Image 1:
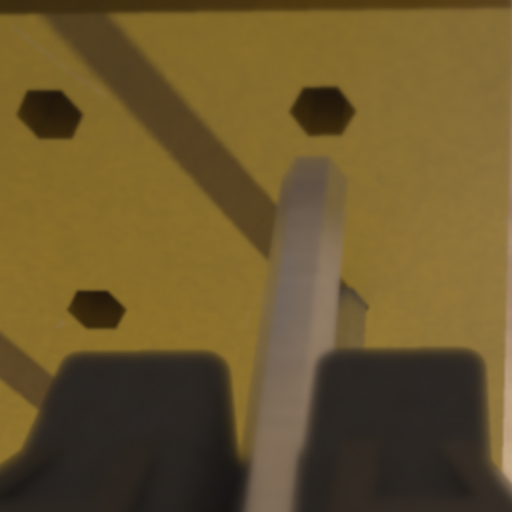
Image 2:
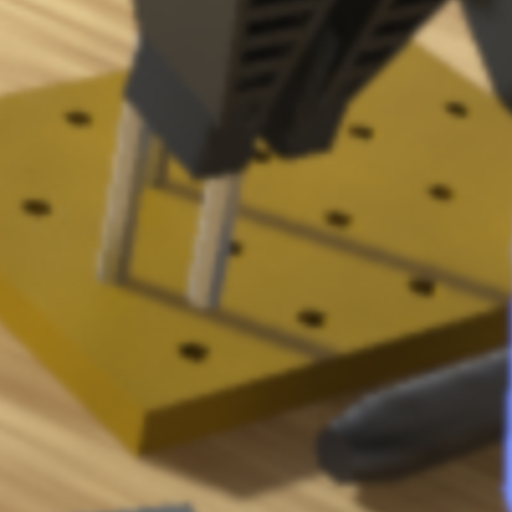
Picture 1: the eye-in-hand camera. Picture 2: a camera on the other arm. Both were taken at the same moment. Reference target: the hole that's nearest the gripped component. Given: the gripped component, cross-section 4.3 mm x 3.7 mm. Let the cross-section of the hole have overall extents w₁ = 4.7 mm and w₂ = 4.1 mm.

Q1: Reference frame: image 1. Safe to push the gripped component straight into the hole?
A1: Yes. It's lined up and straight, so guide it straight in.
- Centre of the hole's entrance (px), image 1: (322, 111)
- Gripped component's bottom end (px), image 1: (314, 177)
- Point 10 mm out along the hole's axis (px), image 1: (312, 200)
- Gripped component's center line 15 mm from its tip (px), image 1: (295, 338)
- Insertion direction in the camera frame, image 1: [0.00, -0.64, 0.77]
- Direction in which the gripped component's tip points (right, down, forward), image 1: [0.00, -0.64, 0.77]
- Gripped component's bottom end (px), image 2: (203, 301)
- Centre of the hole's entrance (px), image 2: (194, 352)
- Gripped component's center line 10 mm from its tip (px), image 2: (215, 232)
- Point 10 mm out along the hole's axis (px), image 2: (206, 284)
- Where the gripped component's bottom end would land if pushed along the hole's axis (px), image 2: (194, 351)
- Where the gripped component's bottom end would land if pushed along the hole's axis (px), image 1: (322, 112)
